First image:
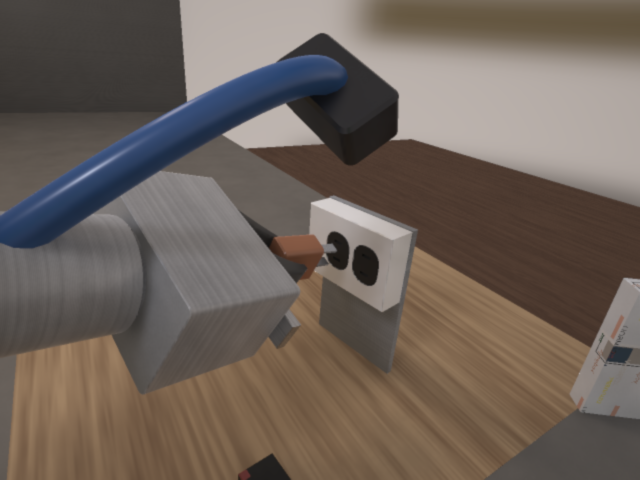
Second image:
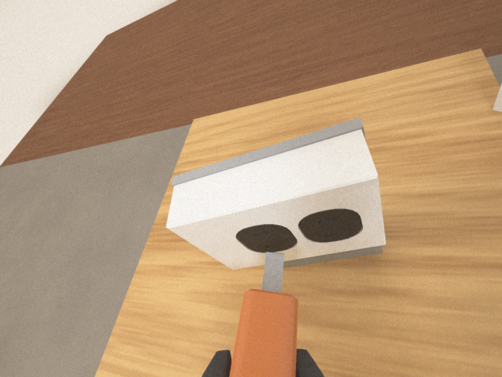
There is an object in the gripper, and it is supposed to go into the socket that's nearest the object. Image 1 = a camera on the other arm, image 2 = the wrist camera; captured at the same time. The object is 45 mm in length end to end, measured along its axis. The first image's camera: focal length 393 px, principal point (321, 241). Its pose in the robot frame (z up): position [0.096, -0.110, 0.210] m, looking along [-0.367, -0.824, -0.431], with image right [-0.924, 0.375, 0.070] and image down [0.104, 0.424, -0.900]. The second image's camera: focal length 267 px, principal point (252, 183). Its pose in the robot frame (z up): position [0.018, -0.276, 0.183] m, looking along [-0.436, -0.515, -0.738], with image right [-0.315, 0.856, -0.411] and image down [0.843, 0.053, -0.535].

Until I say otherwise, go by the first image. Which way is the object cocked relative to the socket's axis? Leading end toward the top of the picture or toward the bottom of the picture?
Down
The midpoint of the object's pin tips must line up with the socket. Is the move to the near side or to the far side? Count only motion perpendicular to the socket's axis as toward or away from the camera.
Far side
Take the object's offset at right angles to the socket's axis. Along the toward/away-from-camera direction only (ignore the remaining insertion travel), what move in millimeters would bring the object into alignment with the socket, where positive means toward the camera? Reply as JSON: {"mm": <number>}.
{"mm": -3.3}
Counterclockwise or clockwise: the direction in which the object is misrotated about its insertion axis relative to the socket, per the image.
clockwise
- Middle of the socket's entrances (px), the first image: (337, 250)
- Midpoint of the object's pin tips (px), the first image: (330, 254)
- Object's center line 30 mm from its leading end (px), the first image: (293, 258)
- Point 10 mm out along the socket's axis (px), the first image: (326, 254)
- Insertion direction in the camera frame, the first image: [0.73, -0.25, 0.64]
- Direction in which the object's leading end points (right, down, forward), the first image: [0.78, -0.07, 0.62]
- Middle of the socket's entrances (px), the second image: (267, 240)
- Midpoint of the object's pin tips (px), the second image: (274, 261)
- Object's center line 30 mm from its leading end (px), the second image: (264, 355)
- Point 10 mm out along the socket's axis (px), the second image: (268, 264)
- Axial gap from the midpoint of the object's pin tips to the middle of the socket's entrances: 9.6 mm
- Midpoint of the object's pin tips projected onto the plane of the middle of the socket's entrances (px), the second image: (273, 237)
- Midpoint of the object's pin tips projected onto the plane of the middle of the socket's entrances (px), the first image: (340, 250)
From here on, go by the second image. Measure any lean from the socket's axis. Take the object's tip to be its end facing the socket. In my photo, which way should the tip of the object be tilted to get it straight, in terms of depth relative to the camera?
Toward the camera
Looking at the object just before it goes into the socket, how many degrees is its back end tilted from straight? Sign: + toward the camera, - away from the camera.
+6°
